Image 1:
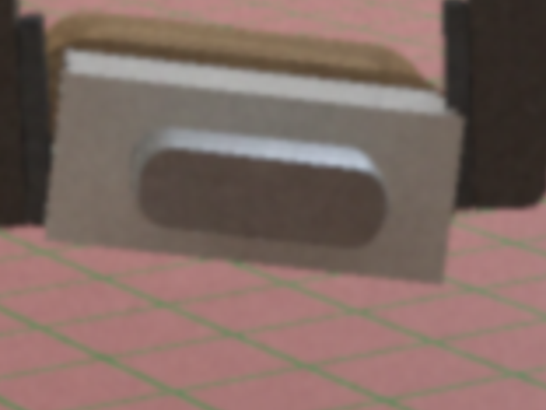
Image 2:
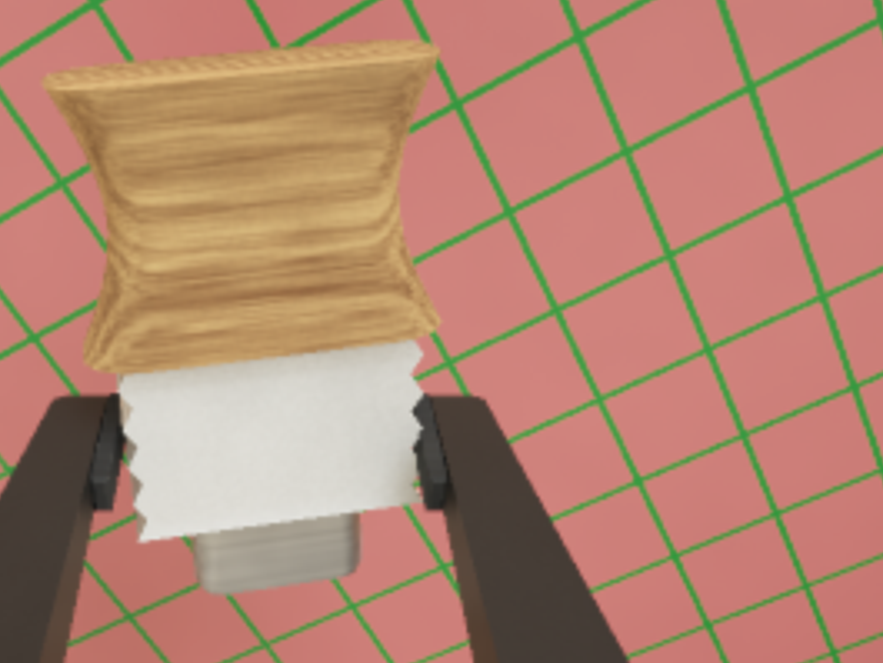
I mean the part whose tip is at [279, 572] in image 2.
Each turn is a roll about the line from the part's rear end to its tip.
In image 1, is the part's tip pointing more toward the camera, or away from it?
toward
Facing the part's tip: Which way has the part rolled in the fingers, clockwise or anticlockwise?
clockwise
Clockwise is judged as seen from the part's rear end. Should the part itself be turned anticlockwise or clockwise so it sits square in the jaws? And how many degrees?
clockwise, 9.1 degrees
